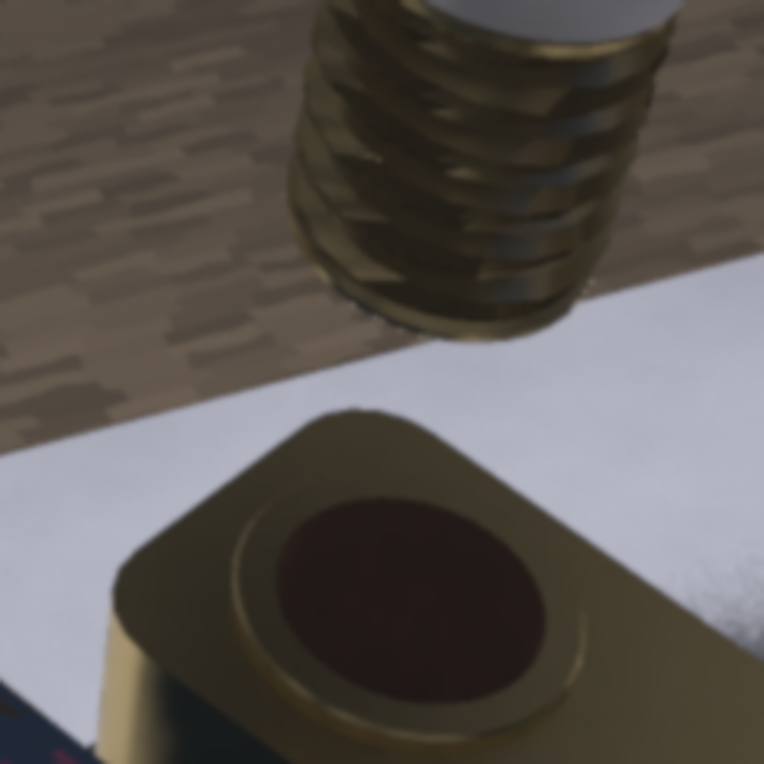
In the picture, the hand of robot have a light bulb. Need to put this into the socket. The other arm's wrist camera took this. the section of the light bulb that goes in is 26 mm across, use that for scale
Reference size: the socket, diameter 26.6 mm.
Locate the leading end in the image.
x=441, y=236
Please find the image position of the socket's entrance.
x=412, y=597
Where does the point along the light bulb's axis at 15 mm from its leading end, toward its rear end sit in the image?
x=482, y=63
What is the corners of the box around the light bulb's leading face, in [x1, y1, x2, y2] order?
[295, 135, 583, 343]
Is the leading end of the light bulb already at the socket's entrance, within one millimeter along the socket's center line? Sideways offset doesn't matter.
no
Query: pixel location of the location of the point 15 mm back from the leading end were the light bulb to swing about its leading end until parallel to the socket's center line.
x=486, y=57
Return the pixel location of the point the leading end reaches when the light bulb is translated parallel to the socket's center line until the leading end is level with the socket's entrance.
x=358, y=569
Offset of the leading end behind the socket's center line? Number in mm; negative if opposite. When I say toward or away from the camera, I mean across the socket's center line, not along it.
1.5
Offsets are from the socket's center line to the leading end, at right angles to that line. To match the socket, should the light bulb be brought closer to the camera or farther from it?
Closer
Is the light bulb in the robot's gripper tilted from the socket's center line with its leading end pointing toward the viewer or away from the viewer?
away
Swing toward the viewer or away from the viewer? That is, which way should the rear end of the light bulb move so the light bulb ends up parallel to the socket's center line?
away
